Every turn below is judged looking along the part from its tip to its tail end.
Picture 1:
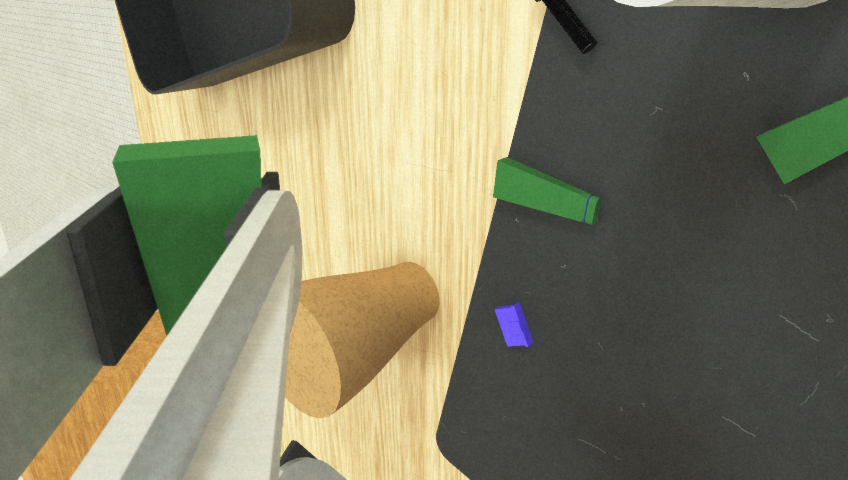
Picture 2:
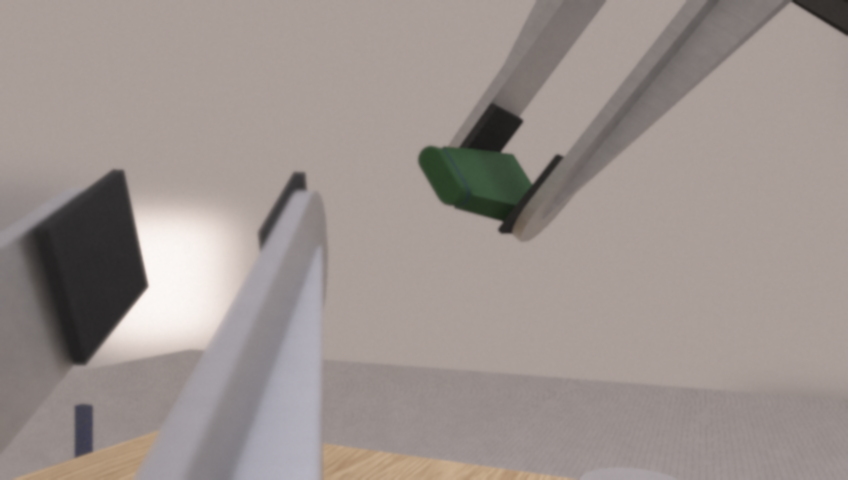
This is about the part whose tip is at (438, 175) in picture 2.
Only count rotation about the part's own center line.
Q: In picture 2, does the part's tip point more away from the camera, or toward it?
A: Toward
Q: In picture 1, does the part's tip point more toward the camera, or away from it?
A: Away
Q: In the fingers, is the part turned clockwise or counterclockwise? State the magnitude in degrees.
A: 18.0 degrees clockwise
